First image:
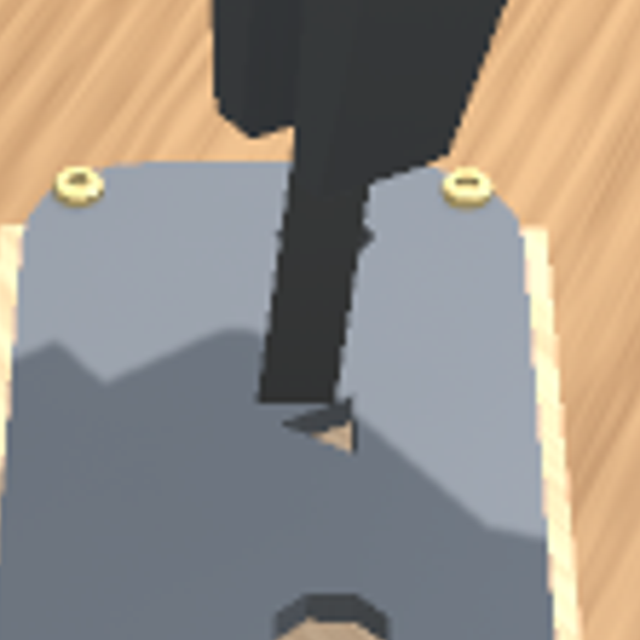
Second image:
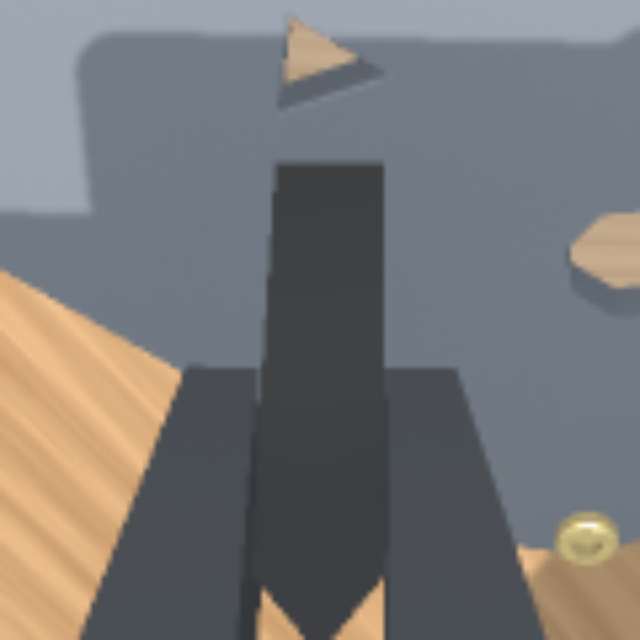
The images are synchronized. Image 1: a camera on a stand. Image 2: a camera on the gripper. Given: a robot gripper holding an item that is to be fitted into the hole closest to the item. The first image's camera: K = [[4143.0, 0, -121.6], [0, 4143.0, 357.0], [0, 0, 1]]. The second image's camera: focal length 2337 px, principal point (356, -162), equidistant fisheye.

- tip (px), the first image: (293, 389)
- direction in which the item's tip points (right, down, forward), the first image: [-0.05, 0.78, 0.62]
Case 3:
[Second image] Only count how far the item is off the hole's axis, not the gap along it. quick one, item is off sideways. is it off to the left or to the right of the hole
to the right
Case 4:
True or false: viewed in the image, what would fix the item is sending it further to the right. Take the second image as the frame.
False
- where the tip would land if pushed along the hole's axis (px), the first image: (292, 448)
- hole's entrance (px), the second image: (318, 70)
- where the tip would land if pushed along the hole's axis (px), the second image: (335, 127)
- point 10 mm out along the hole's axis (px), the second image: (308, 156)
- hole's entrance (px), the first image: (328, 422)
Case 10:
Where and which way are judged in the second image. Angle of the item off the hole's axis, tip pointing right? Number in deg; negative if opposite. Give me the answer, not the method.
-2
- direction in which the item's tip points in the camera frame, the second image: [0.00, -0.42, 0.91]
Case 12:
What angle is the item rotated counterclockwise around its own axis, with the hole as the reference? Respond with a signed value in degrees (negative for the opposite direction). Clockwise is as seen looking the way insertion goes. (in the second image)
36
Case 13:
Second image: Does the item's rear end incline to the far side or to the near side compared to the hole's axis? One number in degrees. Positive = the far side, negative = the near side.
-6
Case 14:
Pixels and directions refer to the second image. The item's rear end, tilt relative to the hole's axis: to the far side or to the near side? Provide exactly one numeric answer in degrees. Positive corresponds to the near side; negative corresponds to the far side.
6
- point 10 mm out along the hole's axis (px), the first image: (329, 340)
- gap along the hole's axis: 7.1 mm
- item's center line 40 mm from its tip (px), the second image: (318, 584)
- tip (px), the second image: (329, 189)
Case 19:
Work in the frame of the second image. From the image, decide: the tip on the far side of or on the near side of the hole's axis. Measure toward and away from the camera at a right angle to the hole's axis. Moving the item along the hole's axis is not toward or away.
far side
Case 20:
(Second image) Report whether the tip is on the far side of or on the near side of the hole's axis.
far side
